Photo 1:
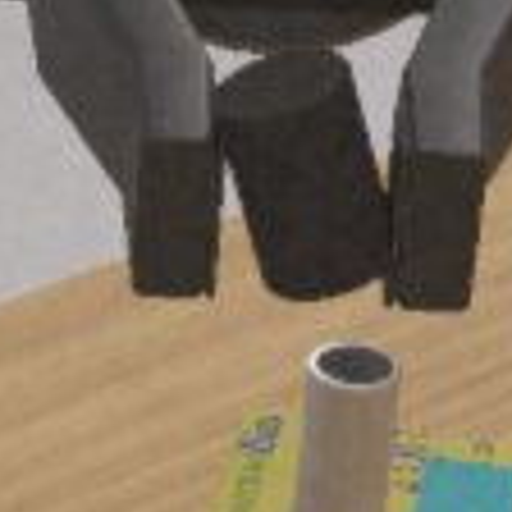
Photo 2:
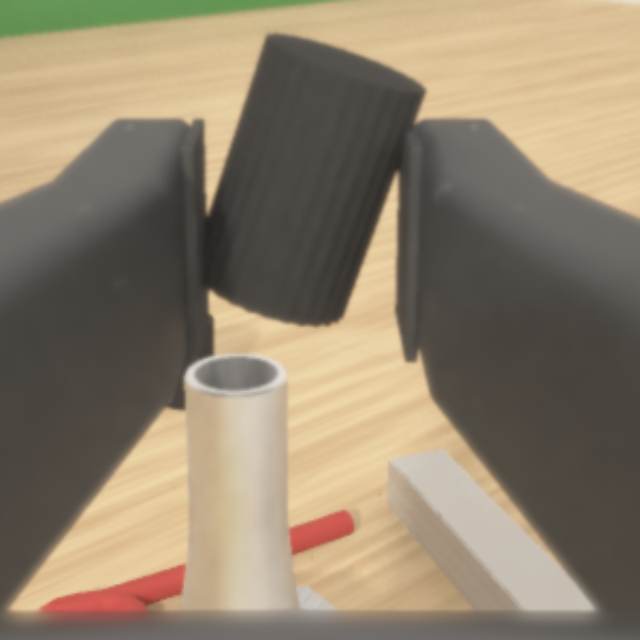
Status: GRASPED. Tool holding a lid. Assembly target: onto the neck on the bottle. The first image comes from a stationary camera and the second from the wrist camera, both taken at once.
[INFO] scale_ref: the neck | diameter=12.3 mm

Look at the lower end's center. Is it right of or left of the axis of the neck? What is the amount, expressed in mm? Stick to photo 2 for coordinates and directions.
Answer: Right, 4 mm

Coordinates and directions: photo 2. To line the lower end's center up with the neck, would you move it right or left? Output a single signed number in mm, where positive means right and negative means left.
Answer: -4

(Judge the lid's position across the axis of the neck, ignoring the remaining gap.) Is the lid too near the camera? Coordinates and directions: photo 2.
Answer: Yes

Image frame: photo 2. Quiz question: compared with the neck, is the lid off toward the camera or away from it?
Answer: Toward it

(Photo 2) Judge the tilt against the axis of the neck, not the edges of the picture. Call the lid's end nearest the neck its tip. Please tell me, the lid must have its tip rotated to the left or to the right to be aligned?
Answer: To the right.

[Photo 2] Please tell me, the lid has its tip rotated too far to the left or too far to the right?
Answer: Too far to the left.
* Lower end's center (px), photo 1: (330, 264)
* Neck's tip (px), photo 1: (354, 364)
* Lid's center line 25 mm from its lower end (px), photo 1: (284, 98)
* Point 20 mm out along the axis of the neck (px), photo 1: (368, 230)
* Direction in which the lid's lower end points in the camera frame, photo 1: [0.32, 0.82, 0.47]
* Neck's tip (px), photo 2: (236, 373)
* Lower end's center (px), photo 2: (268, 288)
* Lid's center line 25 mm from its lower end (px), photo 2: (339, 81)
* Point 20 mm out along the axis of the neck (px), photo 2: (233, 212)
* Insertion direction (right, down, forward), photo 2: [0.00, 0.96, 0.27]
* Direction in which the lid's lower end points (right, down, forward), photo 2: [-0.32, 0.91, 0.26]
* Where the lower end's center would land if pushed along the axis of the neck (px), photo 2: (269, 389)
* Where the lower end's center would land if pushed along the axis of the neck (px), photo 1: (322, 345)

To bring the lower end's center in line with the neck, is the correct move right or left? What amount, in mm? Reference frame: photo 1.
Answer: Right, 4 mm

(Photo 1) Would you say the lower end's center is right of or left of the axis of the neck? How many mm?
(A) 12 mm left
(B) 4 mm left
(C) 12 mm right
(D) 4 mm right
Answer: B

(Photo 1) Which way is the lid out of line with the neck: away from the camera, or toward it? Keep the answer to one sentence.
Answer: It is out of line away from the camera.

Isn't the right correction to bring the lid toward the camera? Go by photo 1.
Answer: Yes

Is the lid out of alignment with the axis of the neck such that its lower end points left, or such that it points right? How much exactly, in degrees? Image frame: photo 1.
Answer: Right, 18°

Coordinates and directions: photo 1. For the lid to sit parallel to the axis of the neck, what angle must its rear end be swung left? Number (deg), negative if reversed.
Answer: -18
